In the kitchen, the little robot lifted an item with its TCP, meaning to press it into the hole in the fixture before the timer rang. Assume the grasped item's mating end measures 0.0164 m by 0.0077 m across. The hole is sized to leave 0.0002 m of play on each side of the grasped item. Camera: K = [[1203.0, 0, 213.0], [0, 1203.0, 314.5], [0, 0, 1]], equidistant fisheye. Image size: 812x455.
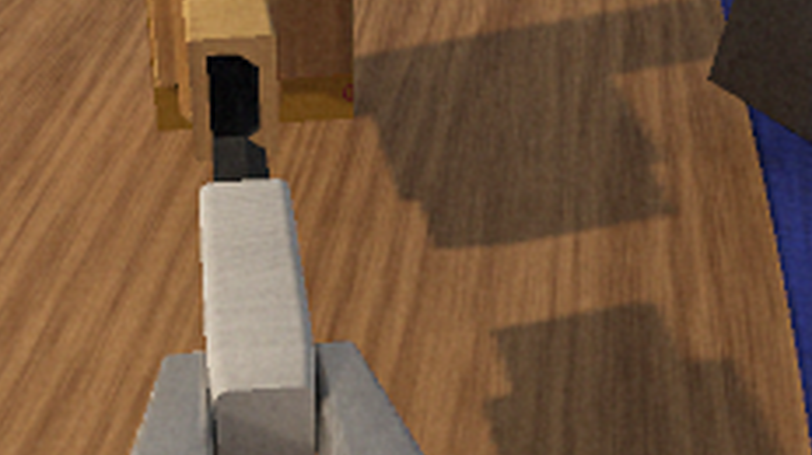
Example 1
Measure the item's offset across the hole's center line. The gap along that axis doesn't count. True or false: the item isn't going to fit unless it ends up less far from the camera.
True
